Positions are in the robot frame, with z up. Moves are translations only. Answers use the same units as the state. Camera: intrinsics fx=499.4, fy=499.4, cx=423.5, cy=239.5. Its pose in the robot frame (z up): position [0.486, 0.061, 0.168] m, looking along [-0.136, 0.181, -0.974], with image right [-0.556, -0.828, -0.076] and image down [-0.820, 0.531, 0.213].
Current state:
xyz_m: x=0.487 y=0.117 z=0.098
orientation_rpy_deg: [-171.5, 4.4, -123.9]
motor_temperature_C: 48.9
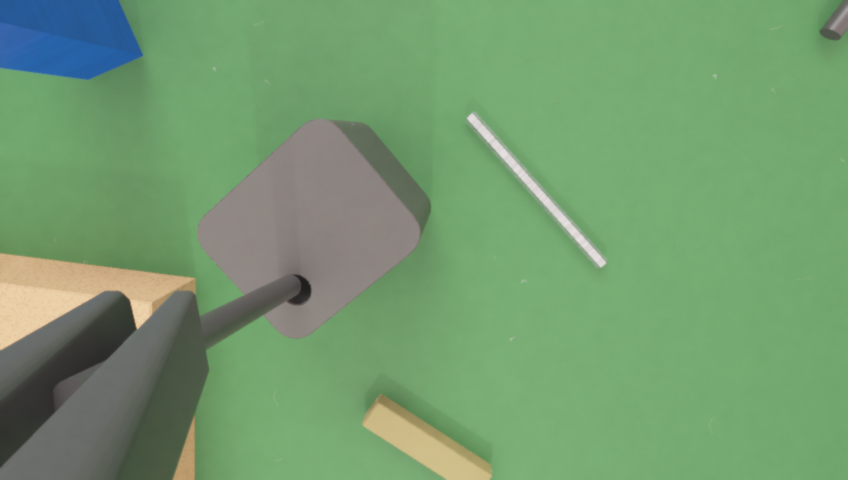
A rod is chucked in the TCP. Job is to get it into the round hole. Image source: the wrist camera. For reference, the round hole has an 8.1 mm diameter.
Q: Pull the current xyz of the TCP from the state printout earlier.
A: x=0.487 y=0.117 z=0.098

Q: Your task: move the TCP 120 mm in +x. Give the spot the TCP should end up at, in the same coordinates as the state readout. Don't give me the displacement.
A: x=0.607 y=0.117 z=0.098
